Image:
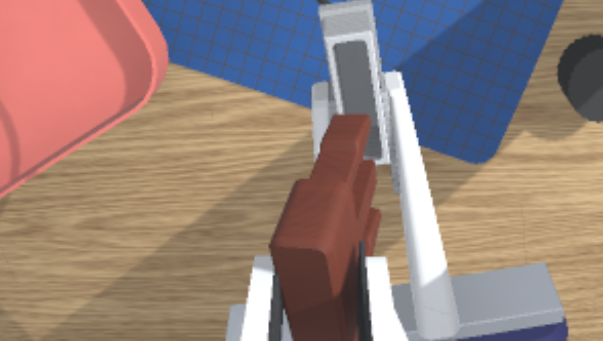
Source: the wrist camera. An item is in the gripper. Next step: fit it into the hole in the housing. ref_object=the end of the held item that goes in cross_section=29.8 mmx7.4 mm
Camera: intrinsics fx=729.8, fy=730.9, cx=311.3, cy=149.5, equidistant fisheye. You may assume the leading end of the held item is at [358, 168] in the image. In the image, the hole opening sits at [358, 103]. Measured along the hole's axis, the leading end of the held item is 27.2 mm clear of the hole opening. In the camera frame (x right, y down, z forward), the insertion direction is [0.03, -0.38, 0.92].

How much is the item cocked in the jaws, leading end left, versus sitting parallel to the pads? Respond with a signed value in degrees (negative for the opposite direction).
-13

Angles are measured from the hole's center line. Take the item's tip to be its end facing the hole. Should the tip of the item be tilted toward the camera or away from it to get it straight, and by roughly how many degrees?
Away from the camera, 14°

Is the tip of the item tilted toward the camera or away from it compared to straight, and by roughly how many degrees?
Toward the camera, 14°

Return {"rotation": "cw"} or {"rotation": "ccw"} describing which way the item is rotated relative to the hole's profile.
{"rotation": "cw"}

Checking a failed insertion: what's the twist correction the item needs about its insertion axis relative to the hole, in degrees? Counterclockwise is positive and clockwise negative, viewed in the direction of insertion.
3°

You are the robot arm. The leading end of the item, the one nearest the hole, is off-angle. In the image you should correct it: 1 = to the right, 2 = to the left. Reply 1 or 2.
2

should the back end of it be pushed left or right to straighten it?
right

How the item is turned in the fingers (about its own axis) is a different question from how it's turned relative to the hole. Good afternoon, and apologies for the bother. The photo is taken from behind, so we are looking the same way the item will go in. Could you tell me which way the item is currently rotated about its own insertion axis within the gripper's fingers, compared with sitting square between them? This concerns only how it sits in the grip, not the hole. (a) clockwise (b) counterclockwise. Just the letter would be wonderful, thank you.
b

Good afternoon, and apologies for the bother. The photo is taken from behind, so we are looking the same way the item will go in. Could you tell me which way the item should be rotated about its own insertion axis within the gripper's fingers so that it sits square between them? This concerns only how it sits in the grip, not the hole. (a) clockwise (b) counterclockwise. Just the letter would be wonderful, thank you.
a

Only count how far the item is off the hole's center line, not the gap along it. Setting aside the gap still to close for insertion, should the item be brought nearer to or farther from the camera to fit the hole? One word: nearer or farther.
nearer

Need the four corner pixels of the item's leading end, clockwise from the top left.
[332, 113], [370, 114], [381, 218], [348, 216]

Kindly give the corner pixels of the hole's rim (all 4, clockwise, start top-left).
[331, 43], [366, 38], [383, 159], [351, 164]

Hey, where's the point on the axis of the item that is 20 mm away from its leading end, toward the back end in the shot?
[337, 236]

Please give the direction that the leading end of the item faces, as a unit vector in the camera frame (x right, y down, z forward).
[0.24, -0.60, 0.76]

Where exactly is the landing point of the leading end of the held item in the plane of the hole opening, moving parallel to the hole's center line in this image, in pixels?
[355, 122]

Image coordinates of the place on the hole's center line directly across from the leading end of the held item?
[362, 147]

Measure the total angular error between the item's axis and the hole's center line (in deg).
20 degrees
